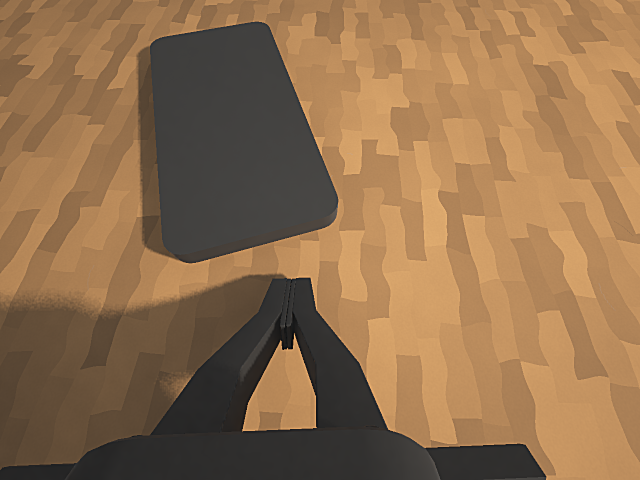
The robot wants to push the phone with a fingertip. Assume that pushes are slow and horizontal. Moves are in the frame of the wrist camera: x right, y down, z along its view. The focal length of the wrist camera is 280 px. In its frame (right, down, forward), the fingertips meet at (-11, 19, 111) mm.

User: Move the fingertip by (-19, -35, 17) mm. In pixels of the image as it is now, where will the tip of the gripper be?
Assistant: (253, 204)

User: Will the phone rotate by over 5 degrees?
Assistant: No.

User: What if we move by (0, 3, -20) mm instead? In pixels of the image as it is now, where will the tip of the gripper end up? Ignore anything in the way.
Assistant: (286, 308)
